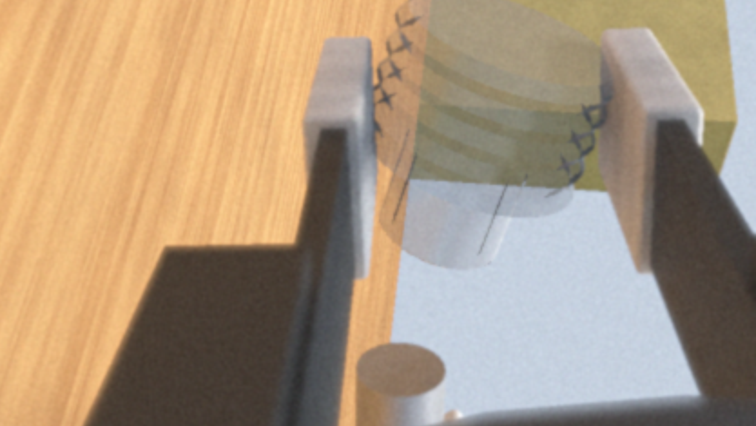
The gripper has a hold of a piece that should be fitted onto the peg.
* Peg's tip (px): [400, 368]
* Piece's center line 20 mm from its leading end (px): [478, 124]
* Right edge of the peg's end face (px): [445, 371]
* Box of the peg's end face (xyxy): [355, 342, 445, 397]
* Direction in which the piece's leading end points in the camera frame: [-0.29, 0.88, 0.38]
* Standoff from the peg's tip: 2.1 cm
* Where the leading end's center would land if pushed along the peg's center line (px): [432, 344]
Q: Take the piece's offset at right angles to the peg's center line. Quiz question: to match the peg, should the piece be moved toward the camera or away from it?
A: Toward it
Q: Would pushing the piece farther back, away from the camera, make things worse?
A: Yes
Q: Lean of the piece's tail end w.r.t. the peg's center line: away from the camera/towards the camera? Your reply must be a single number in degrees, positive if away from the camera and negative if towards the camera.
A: -2
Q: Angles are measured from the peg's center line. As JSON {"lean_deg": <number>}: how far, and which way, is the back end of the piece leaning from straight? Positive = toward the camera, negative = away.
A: {"lean_deg": 2}
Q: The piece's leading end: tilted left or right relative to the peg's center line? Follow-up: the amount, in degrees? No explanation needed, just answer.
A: 16° left
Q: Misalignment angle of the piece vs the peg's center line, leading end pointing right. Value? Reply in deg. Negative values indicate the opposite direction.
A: -16
